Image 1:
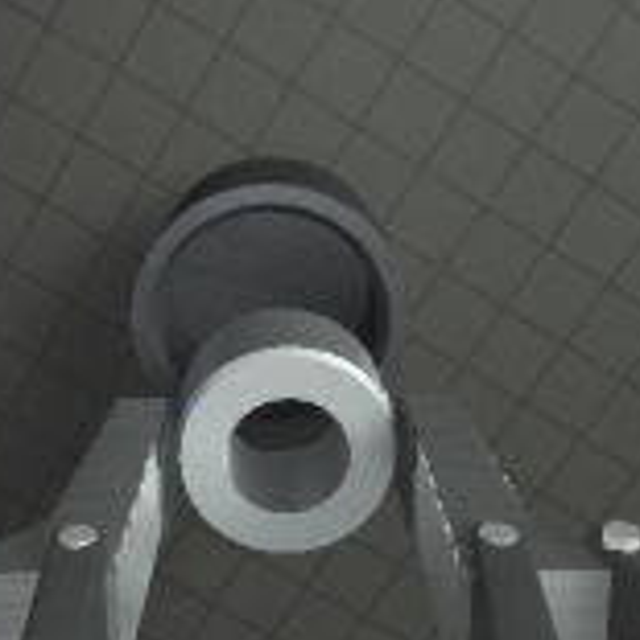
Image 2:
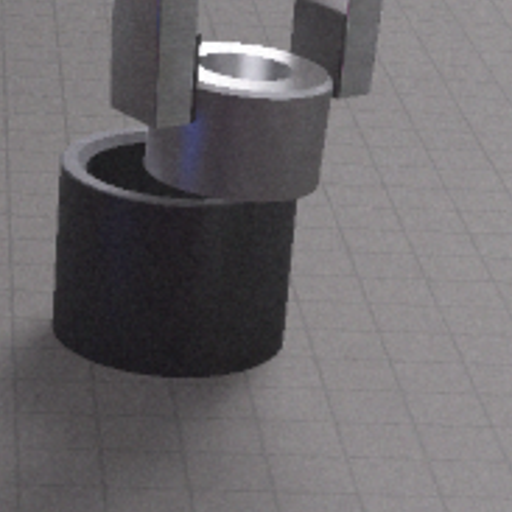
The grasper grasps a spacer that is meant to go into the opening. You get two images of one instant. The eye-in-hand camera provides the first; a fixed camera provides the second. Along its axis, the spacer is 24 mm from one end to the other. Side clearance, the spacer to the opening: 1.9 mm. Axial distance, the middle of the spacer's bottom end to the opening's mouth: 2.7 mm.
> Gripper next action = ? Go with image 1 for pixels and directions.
Swing the spacer's tail end 2.7° left, pivoting on its leading end. Shift the spacer 2.7 mm left and 15.9 mm closer to the camera. Then guide it straight in.
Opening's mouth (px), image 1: (269, 322)
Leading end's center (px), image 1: (281, 404)
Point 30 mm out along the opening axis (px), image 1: (267, 373)
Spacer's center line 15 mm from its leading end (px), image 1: (285, 435)
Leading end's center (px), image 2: (231, 172)
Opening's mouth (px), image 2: (180, 163)
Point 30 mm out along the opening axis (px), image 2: (189, 35)
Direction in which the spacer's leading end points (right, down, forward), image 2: [-0.11, 0.89, 0.44]
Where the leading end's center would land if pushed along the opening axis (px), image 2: (230, 184)
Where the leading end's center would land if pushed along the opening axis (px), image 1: (281, 399)
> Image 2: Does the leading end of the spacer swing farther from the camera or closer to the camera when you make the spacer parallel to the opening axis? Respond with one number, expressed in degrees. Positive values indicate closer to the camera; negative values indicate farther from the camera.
-1.2
